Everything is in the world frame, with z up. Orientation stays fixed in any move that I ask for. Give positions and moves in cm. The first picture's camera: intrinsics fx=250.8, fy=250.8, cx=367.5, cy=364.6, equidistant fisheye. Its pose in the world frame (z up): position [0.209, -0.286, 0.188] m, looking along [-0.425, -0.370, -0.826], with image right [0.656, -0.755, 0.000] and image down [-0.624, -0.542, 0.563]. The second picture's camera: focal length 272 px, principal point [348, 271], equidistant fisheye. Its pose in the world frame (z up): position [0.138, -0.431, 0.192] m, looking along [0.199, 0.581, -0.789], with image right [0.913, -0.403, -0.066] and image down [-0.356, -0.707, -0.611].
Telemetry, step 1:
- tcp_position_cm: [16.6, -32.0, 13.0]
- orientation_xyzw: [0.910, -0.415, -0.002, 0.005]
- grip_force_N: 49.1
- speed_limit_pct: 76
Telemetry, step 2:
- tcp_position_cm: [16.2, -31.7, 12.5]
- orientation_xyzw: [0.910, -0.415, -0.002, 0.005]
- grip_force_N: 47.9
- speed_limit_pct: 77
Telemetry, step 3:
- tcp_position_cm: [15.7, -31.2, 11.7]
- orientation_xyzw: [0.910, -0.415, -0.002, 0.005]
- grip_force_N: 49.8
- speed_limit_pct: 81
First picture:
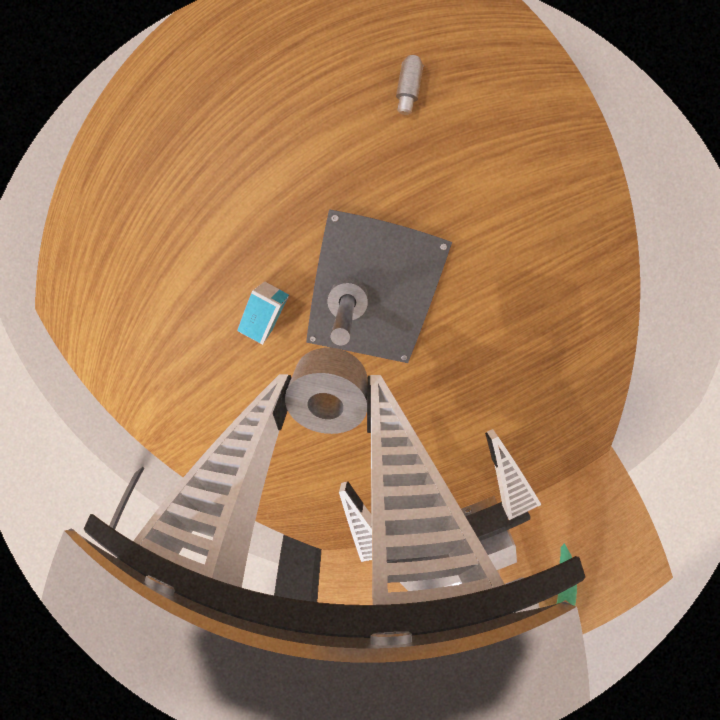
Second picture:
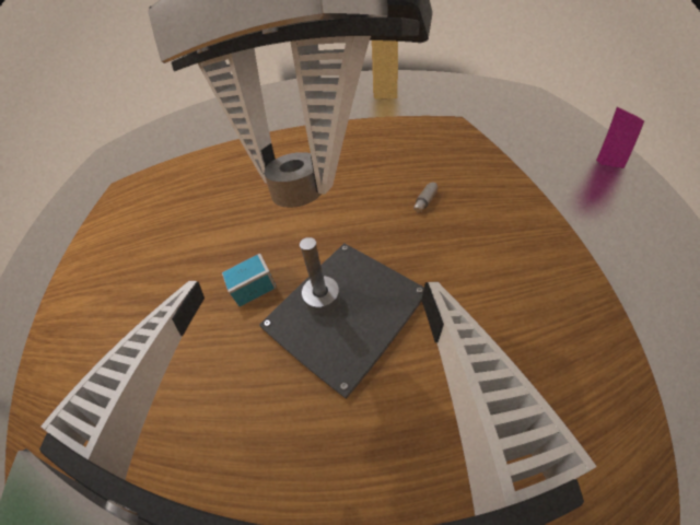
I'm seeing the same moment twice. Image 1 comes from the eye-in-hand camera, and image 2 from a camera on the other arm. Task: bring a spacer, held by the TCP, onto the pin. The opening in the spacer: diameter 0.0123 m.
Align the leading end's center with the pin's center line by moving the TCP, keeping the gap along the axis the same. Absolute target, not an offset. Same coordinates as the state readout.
[15.6, -31.3, 11.7]
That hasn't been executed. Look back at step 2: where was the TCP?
[16.2, -31.7, 12.5]
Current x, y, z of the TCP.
[15.7, -31.2, 11.7]
